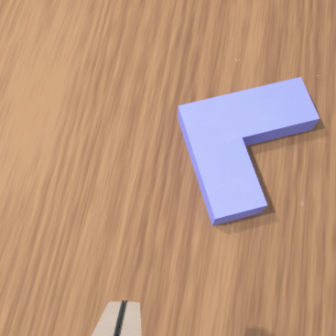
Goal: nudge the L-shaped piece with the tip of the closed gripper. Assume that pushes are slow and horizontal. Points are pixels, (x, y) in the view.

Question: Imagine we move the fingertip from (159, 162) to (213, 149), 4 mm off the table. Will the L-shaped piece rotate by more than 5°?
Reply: No.
